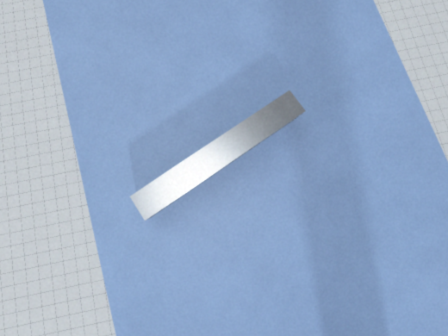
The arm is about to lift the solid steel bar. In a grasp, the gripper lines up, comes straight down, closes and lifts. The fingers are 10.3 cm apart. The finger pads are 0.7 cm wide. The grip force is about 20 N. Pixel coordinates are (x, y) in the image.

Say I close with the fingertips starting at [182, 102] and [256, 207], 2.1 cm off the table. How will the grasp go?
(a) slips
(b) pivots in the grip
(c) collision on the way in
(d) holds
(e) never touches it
d
